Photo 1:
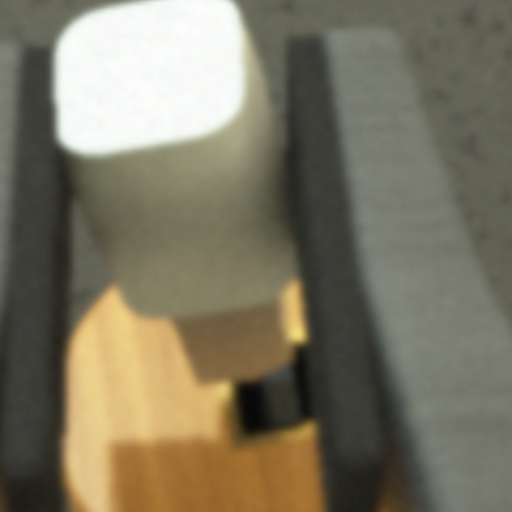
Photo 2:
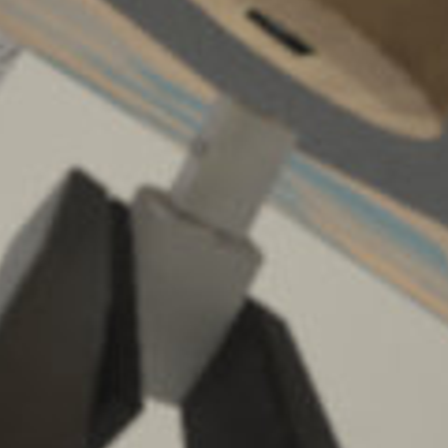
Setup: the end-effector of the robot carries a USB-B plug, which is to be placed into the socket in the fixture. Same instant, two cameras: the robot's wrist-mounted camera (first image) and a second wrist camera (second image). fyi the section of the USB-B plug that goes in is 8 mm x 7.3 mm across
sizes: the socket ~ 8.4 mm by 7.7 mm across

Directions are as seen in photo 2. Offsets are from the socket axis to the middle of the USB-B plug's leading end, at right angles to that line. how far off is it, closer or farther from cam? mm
farther, 0.7 mm
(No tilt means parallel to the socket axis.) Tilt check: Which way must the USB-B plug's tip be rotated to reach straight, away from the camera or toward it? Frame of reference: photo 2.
The tip must be rotated 8.4° away from the camera.
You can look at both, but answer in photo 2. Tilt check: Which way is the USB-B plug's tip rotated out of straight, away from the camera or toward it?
The tip is rotated 8.4° toward the camera.
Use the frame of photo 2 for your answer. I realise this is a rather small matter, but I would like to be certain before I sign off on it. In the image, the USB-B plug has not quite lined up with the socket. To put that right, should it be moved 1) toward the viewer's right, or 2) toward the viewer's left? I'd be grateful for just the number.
2
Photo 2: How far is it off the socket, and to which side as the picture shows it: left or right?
2.5 mm to the right
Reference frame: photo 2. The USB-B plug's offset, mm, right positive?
2.5 mm
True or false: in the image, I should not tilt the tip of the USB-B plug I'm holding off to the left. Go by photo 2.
True
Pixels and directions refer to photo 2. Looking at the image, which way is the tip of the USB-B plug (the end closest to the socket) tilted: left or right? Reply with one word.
left
